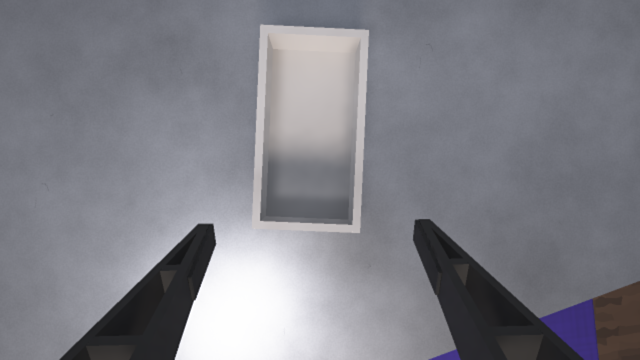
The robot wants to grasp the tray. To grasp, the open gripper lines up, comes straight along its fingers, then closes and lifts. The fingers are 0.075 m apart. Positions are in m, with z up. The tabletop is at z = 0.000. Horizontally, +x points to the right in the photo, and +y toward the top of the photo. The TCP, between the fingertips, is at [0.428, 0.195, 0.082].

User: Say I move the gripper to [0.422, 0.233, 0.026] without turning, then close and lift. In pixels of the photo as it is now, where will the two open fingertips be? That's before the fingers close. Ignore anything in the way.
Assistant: [229, 143] and [375, 141]

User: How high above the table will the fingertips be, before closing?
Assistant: 0.026 m

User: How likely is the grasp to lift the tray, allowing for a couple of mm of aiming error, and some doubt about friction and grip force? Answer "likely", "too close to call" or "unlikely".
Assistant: likely

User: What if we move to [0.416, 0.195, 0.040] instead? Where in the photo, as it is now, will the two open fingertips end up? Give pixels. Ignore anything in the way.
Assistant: [210, 221] and [366, 218]

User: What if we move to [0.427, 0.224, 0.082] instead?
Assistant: [213, 155] and [412, 152]

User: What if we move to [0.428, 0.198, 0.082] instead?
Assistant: [215, 225] and [413, 221]

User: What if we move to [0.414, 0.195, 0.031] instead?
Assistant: [212, 219] and [361, 216]

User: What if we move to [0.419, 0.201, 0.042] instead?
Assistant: [217, 208] and [374, 205]

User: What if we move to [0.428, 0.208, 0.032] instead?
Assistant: [239, 193] and [389, 190]

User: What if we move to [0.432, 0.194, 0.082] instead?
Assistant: [227, 236] and [425, 232]

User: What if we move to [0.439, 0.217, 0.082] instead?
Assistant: [244, 174] and [442, 171]
